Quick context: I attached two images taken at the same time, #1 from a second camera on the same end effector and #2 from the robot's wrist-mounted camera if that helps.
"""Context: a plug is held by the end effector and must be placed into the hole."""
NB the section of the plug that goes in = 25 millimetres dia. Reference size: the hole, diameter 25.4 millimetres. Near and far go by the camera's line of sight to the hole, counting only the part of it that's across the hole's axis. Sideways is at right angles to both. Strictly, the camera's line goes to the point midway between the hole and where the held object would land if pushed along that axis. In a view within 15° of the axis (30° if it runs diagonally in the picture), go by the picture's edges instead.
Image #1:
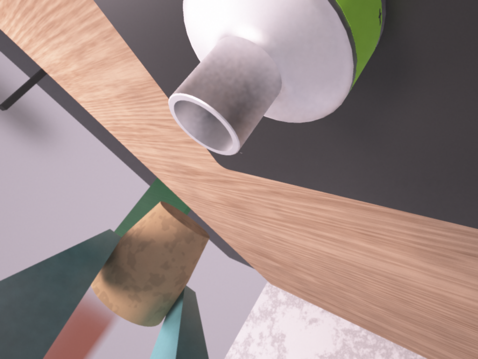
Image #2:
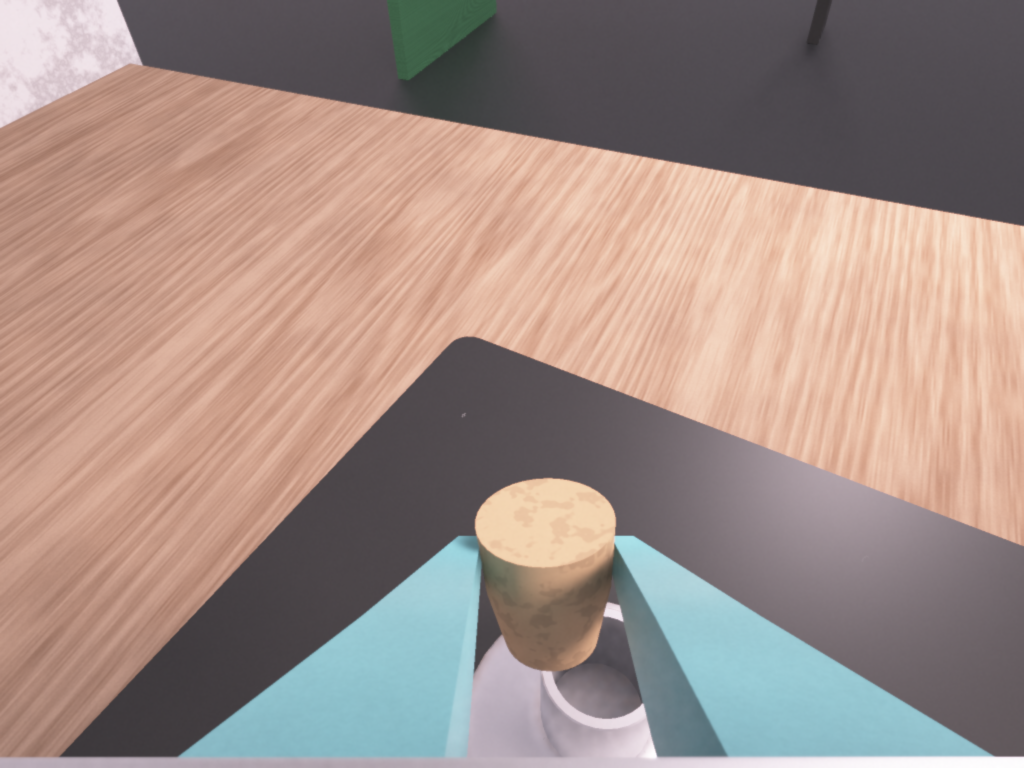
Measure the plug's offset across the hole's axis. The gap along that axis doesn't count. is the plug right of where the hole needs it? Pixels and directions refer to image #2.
no
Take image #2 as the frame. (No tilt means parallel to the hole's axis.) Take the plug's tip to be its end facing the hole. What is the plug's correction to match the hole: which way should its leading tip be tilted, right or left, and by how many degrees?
Left, 5 degrees
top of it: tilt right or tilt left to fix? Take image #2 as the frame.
right
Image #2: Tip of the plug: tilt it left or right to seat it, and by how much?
Left by 5°
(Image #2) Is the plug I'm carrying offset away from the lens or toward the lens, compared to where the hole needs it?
It's offset toward the lens.
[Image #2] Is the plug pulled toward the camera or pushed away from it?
pulled
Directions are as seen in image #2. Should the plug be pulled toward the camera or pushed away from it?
pushed
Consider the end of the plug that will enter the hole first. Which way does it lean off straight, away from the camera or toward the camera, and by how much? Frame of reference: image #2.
Toward the camera, 18°
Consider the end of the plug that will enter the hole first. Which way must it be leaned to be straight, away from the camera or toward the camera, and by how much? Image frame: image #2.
Away from the camera, 18°
